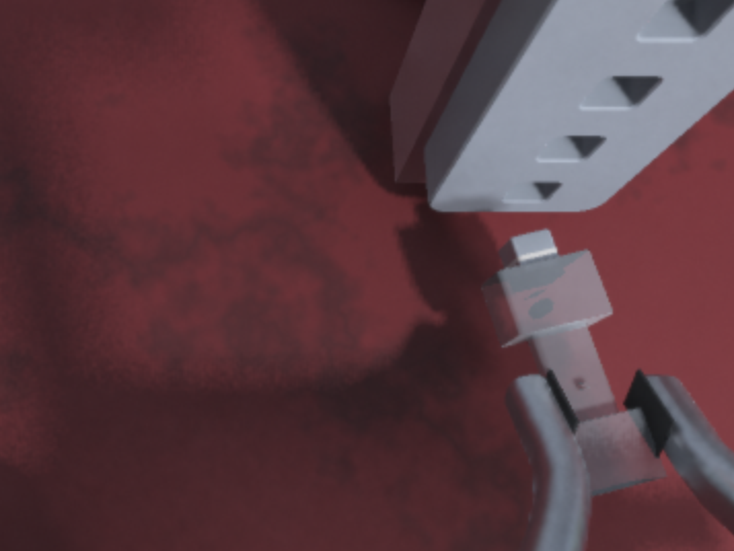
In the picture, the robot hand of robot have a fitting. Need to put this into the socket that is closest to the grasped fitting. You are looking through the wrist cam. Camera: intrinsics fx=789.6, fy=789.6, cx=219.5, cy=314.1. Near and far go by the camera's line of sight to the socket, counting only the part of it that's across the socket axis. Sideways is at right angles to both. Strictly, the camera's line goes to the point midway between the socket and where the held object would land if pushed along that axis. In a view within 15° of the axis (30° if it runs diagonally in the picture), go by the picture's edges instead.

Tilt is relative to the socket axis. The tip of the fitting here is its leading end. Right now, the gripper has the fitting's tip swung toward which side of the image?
Left

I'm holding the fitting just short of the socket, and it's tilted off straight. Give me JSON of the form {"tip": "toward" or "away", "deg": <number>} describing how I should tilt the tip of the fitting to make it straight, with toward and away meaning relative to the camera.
{"tip": "away", "deg": 6}

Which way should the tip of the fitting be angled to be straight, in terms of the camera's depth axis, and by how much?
Away from the camera, 6°

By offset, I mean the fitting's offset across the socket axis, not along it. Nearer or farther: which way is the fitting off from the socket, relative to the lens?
Nearer

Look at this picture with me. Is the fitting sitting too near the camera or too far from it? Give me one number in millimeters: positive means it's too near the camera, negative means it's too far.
+3.0 mm

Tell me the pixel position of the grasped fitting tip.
[522, 239]

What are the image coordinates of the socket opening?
[531, 192]

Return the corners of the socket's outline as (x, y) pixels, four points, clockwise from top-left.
[516, 183], [563, 183], [544, 202], [501, 202]

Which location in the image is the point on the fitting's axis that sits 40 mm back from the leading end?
[595, 438]

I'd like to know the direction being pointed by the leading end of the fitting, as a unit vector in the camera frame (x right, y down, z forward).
[-0.24, -0.94, 0.25]

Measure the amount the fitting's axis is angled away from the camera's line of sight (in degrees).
77°

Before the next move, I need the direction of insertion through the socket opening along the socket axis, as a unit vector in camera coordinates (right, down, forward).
[0.00, -0.96, 0.28]

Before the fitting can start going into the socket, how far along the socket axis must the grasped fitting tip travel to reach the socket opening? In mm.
10.9 mm

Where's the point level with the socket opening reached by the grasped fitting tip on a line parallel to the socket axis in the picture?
[517, 189]
